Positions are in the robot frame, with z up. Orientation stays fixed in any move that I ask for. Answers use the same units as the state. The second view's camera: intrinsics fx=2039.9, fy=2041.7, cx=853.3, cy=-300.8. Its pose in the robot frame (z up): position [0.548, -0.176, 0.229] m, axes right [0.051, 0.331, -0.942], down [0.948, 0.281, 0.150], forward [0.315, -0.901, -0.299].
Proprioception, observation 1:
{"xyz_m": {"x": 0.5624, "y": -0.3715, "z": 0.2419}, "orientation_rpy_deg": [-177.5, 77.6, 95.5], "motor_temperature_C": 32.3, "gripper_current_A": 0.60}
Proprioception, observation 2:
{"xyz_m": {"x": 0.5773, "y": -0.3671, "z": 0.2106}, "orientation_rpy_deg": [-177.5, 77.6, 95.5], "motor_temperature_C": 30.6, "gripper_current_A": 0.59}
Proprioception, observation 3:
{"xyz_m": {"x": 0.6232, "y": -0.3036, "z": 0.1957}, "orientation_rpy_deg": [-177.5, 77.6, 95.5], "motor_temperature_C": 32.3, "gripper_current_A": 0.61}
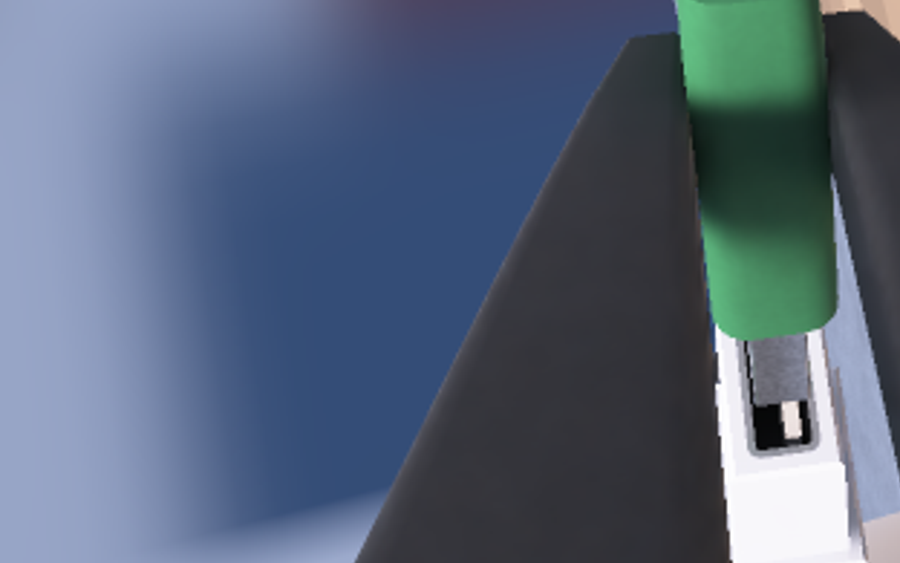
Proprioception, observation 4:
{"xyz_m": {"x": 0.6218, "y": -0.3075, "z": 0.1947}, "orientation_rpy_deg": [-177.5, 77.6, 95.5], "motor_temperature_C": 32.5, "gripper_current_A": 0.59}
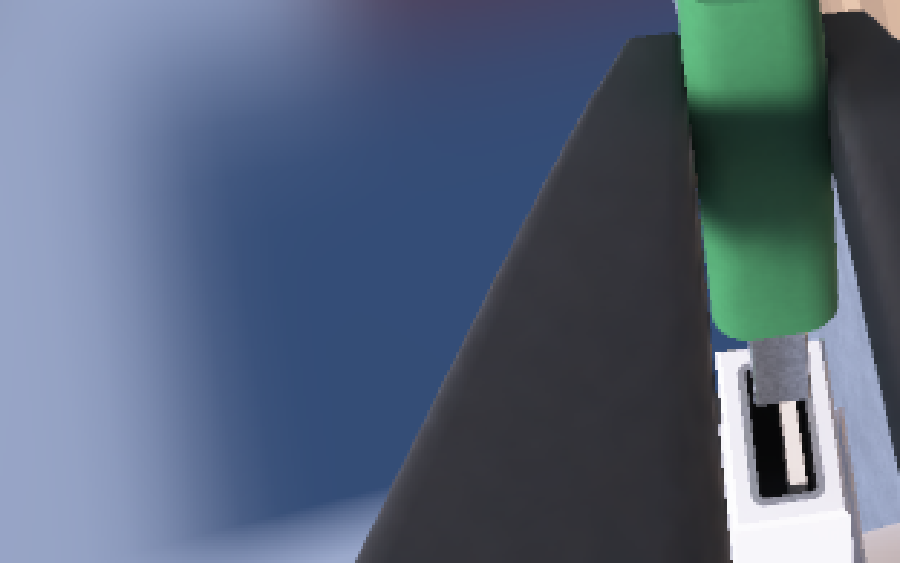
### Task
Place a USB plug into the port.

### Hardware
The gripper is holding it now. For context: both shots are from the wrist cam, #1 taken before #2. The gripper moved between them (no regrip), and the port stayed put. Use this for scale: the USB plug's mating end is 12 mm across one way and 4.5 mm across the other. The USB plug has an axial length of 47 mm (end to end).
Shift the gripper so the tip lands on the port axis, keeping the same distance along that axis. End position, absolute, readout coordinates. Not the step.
{"x": 0.6223, "y": -0.3062, "z": 0.1952}
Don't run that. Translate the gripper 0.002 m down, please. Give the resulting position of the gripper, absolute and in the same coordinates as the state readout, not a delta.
{"x": 0.6218, "y": -0.3075, "z": 0.1927}
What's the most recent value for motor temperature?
32.5 C
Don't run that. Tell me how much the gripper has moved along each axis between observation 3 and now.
{"x": -0.0014, "y": -0.0039, "z": -0.0010}
